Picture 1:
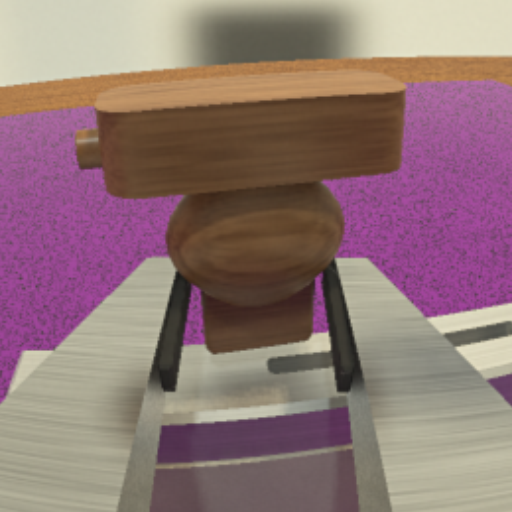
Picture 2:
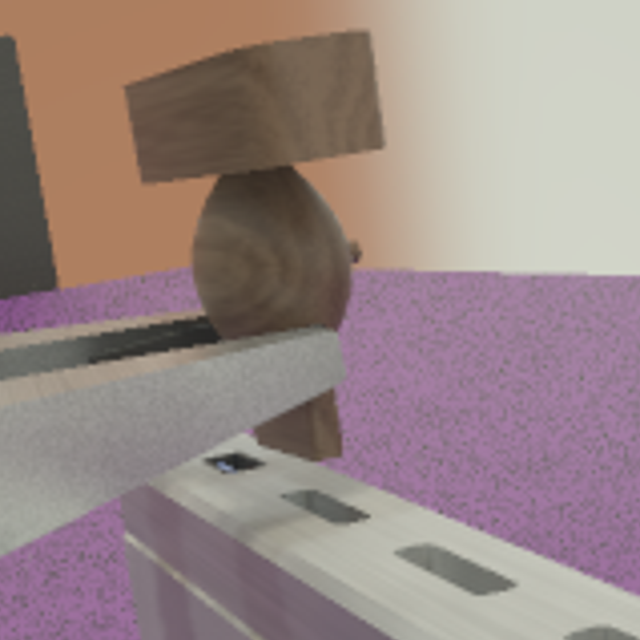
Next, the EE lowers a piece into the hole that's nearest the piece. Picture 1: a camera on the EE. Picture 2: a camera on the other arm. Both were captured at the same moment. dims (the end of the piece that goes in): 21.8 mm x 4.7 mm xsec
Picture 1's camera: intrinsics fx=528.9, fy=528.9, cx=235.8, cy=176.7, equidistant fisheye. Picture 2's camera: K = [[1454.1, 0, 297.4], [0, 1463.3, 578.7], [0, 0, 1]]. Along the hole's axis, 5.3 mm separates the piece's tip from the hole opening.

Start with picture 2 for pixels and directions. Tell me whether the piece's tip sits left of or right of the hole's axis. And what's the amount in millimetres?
Left, 2.3 mm

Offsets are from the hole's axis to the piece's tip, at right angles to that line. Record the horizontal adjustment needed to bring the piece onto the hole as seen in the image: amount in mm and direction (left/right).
2.3 mm right

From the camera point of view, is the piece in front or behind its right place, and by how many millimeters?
Behind, 12.5 mm

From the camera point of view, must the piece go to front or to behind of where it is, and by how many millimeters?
To front, 12.5 mm

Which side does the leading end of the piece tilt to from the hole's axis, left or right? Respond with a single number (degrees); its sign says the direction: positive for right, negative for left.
1

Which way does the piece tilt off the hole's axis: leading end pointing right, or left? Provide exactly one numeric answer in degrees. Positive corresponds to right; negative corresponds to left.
1

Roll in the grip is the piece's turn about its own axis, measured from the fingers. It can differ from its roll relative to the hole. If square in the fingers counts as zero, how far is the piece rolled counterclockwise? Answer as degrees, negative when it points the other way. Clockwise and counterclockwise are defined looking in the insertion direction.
11

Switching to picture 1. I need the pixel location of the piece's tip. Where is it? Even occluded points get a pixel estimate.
(259, 340)

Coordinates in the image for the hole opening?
(320, 360)

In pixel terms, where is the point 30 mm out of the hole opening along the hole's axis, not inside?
(328, 233)

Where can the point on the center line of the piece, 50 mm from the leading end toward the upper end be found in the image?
(253, 95)

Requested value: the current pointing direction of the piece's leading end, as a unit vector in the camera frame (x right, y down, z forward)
[0.04, 0.92, 0.38]

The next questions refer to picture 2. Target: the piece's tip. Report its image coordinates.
(298, 449)

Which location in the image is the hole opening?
(323, 506)

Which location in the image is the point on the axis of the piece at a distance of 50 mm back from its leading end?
(238, 72)

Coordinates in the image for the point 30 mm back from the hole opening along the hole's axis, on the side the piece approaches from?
(292, 275)

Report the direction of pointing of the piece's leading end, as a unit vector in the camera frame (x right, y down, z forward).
[0.16, 0.95, 0.28]

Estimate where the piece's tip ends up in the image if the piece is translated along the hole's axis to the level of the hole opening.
(303, 486)

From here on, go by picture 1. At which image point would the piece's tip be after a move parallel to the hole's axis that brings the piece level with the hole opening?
(259, 360)

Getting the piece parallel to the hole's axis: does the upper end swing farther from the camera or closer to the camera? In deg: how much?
Farther, 1 deg
